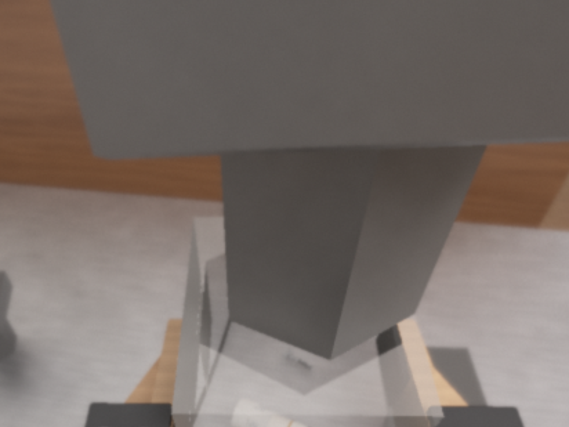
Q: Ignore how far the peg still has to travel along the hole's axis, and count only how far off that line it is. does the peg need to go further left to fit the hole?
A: yes
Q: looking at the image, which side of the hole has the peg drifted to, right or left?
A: right
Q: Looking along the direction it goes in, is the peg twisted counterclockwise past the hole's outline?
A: Yes.
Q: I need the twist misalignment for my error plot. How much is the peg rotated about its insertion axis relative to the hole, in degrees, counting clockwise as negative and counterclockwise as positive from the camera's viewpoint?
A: 3°
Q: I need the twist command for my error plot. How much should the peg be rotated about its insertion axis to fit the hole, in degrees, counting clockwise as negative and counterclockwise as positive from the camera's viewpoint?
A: -3°
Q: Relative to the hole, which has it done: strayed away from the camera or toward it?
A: away
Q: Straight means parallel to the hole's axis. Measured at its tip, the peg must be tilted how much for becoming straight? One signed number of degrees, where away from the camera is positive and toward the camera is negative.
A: +3°
